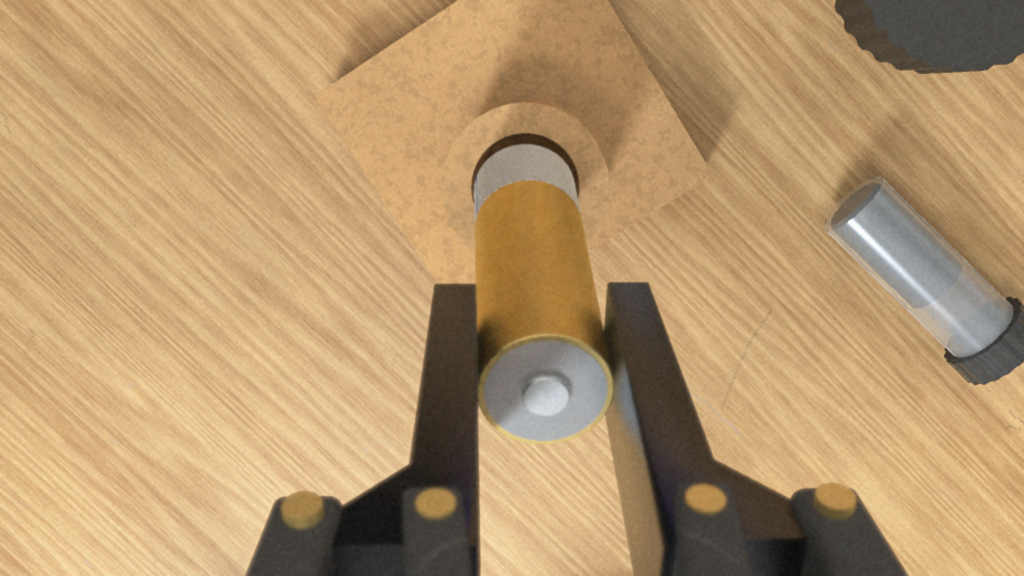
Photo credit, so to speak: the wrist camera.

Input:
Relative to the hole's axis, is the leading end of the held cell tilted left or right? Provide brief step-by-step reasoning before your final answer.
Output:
Leading end at (524, 190)
50 mm back along its center line: (538, 320)
If it were straight, that would be at (513, 218)
The difference has a component of 24.1 px right
At about 6.05 px/mm, that's 24.1 / 6.05 = 4.0 mm
Its tail end leans asin(4.0 / 50) = 5° that way, so its leading end points left
Answer: Left
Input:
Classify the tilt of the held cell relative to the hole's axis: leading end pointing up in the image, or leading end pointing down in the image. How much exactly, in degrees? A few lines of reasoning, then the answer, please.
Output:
Leading end at (524, 190)
50 mm back along its center line: (538, 320)
If it were straight, that would be at (513, 218)
The difference has a component of 105.4 px down in the image
At about 5.96 px/mm, that's 105.4 / 5.96 = 17.7 mm
Its tail end leans asin(17.7 / 50) = 21° that way, so its leading end points up in the image
Answer: 21 degrees up
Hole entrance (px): (525, 187)
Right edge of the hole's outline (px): (579, 188)
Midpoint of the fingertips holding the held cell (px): (540, 338)
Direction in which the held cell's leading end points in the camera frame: [-0.04, -0.52, 0.85]
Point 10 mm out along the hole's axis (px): (523, 192)
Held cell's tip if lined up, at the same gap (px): (524, 190)
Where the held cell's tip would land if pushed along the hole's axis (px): (525, 187)
